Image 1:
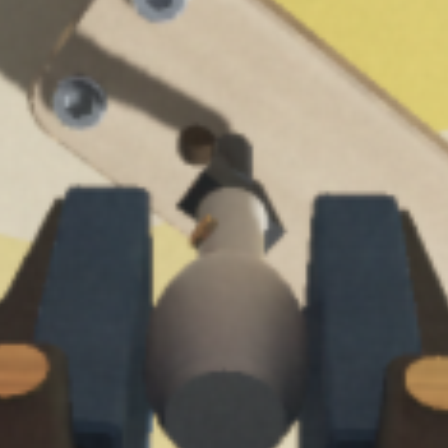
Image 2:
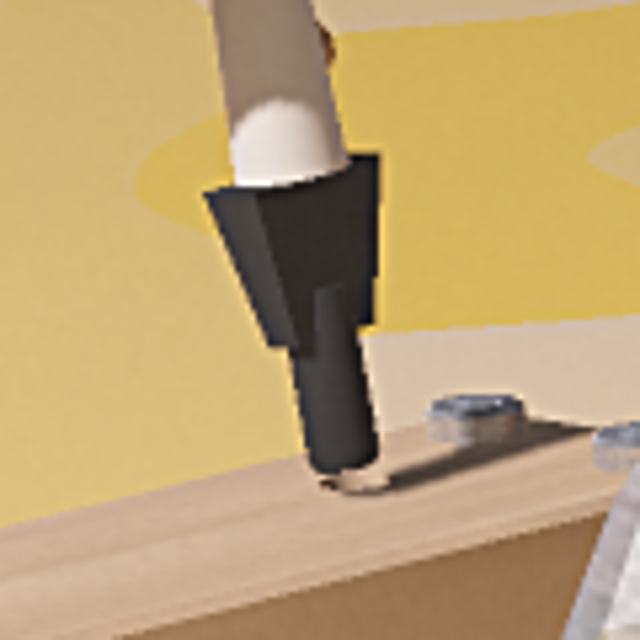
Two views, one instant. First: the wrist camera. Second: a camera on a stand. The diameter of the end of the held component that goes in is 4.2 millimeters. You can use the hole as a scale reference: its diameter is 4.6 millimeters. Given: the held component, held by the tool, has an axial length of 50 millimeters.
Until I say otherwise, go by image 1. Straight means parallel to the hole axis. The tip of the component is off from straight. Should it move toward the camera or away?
away

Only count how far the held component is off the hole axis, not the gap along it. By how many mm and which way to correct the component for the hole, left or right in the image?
3.9 mm left

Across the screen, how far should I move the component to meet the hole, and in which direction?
3.9 mm to the left

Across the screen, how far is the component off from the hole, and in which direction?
3.9 mm to the right
